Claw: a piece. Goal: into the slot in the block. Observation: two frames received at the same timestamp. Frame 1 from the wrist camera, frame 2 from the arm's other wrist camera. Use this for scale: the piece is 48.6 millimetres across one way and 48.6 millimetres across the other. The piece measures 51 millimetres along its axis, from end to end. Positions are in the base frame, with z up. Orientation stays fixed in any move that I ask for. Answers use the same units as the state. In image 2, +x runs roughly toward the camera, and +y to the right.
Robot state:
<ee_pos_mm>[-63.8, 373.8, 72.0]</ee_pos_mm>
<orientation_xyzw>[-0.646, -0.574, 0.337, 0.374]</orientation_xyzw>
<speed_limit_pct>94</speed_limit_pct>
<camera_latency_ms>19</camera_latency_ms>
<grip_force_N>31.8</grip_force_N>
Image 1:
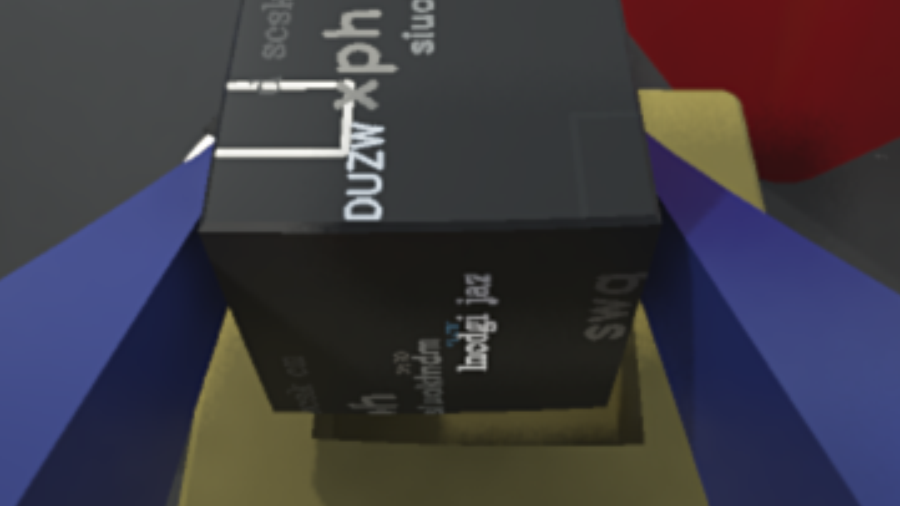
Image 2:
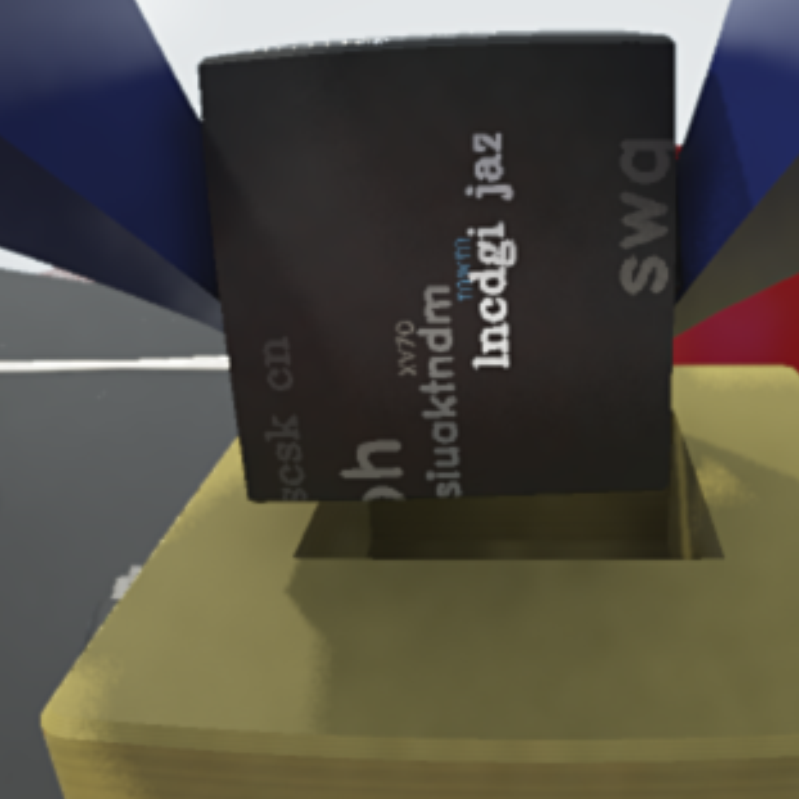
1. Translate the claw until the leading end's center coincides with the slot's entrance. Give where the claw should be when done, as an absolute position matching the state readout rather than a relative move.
[-61.7, 380.4, 64.5]

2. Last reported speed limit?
94%
